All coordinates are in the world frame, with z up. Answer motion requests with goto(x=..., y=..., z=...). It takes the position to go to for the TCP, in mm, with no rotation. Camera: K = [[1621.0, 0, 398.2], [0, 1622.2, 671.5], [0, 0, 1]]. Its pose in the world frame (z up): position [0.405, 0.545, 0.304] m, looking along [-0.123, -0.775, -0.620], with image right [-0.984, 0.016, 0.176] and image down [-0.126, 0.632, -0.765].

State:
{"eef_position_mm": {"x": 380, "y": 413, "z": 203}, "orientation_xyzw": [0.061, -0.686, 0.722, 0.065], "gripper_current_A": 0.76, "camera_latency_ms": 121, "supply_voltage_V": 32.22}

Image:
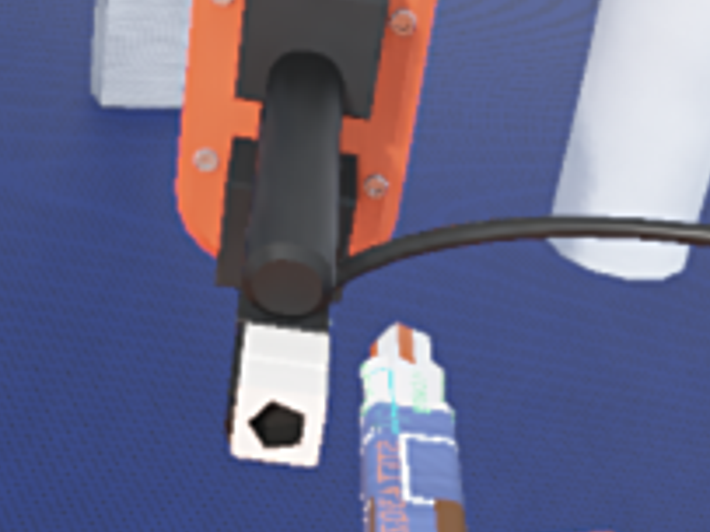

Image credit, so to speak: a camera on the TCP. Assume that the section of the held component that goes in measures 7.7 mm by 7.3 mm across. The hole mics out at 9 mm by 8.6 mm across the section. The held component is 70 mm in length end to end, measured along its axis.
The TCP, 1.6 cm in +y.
goto(x=380, y=429, z=203)
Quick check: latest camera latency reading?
121 ms
